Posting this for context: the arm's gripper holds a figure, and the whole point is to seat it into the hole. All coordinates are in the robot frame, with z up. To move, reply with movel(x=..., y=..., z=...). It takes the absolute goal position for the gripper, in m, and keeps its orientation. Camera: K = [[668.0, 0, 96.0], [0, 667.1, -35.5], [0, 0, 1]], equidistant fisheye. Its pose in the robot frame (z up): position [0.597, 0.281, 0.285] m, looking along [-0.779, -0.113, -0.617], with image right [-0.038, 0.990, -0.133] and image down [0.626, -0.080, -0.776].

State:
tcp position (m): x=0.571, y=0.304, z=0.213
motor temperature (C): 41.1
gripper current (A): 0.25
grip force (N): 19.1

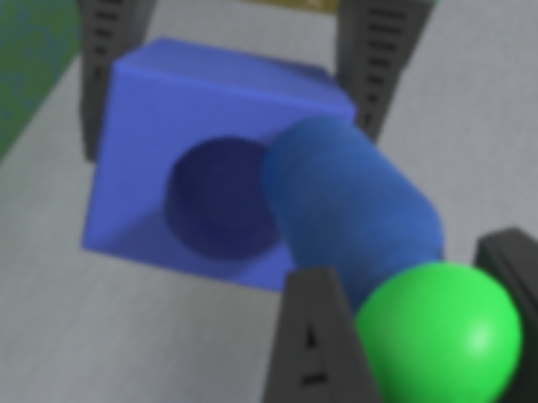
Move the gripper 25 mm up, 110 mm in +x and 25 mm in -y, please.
movel(x=0.681, y=0.279, z=0.238)
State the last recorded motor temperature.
41.1 C
